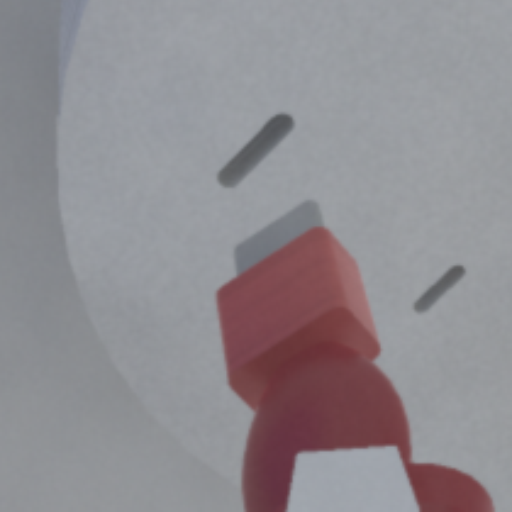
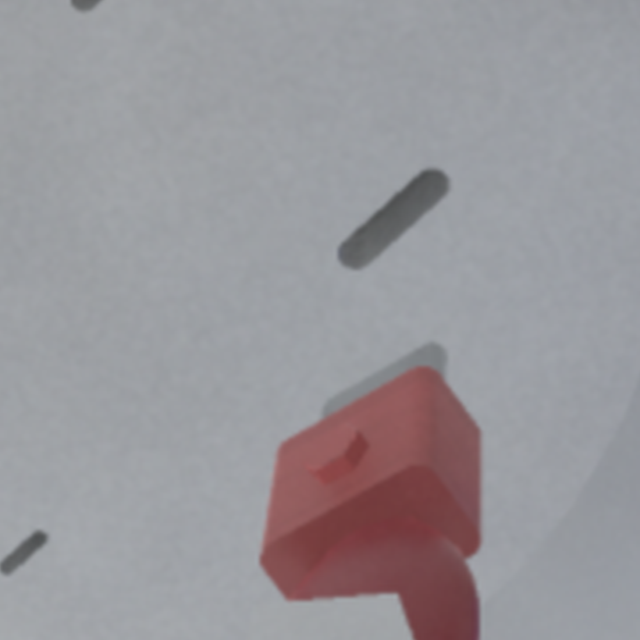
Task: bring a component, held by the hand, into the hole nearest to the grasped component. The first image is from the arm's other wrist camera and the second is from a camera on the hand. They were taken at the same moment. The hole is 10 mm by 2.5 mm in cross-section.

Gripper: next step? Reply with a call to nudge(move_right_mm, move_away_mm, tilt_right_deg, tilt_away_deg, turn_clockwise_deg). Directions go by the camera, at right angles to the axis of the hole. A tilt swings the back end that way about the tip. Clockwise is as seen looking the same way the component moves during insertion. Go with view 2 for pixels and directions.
nudge(0.1, -1.8, 1, 3, -12)
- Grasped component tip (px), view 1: [275, 228]
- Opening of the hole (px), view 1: [255, 150]
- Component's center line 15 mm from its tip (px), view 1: [299, 340]
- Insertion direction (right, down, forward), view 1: [-0.14, -0.37, 0.92]
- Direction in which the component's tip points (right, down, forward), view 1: [-0.16, -0.42, 0.89]
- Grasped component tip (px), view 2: [384, 380]
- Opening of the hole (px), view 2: [393, 219]
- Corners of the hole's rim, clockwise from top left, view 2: [330, 253], [431, 162], [457, 185], [356, 275]
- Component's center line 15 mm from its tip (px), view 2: [372, 519]
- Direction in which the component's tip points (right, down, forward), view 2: [0.07, -0.28, 0.96]
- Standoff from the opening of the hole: 16.5 mm
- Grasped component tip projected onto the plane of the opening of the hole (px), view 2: [390, 242]
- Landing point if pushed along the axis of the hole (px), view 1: [257, 134]
